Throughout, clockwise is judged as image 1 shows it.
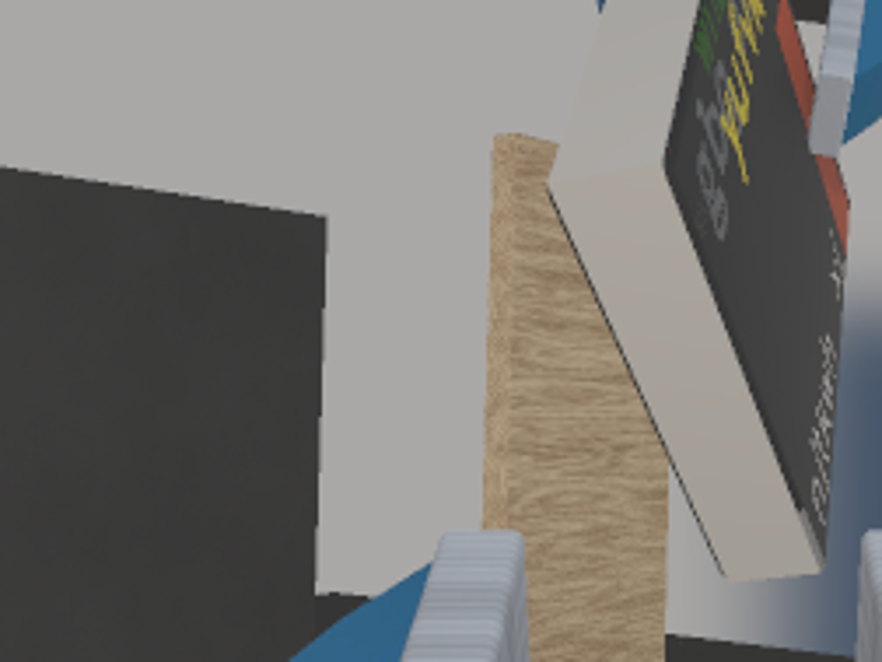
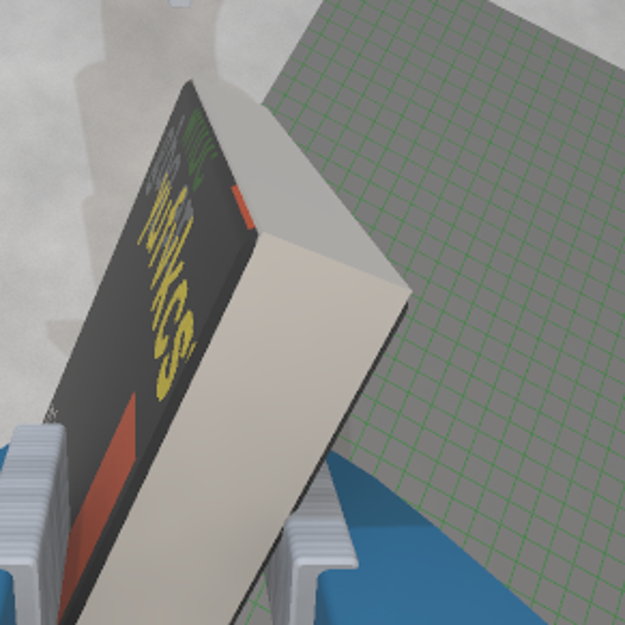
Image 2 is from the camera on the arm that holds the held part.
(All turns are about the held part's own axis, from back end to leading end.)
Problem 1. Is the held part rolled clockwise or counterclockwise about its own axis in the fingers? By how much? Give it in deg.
counterclockwise, 22.7 deg

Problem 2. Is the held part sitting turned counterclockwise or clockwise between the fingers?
counterclockwise
